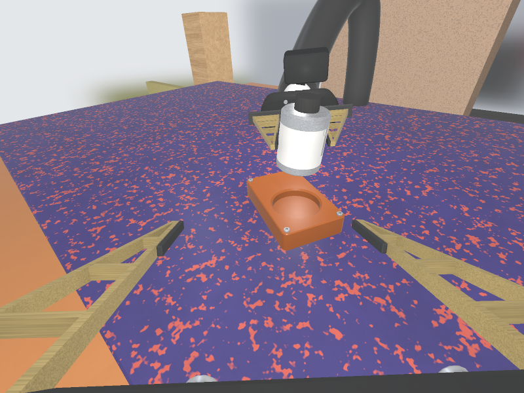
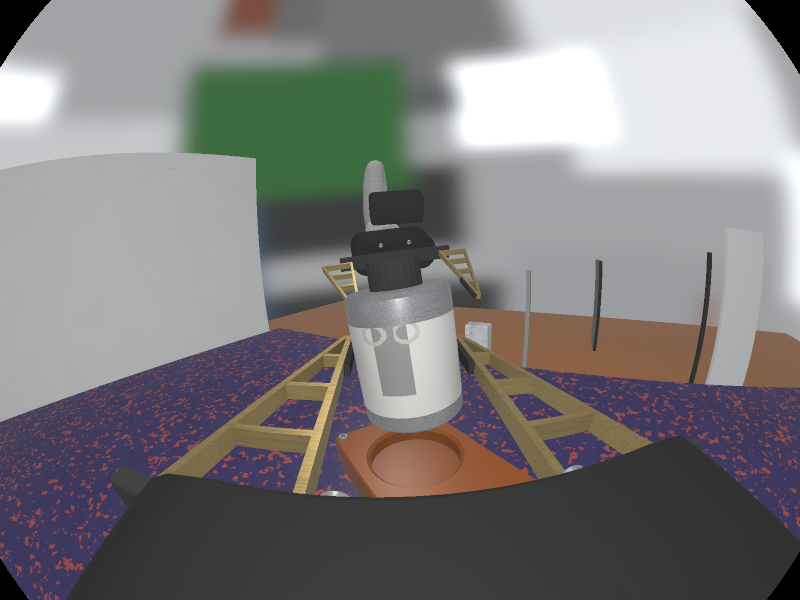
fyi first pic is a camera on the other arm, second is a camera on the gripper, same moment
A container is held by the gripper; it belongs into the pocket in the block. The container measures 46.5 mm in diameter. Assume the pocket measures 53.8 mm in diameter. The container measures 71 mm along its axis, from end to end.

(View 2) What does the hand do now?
Swing the container's tail end 5 degrees right, pivoting on its leading end. Move the container 12.2 mm away from the camera. Then push it straight in.
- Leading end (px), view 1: [297, 165]
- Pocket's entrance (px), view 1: [296, 202]
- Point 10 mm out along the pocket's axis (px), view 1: [296, 194]
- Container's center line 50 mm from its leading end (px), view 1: [304, 119]
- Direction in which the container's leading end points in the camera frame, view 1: [-0.06, 0.79, 0.62]
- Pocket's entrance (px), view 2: [415, 453]
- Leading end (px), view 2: [415, 408]
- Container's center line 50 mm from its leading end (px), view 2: [399, 308]
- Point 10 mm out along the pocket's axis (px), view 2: [414, 440]
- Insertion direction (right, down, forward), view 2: [0.06, 0.97, 0.21]
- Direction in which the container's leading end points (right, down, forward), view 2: [0.15, 0.97, 0.18]
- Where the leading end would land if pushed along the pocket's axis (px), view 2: [417, 466]
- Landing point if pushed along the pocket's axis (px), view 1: [296, 195]

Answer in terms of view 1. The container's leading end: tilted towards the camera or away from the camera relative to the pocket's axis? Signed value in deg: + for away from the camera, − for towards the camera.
+2

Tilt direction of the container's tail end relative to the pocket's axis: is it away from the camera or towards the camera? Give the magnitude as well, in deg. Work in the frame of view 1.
Towards, 2 degrees
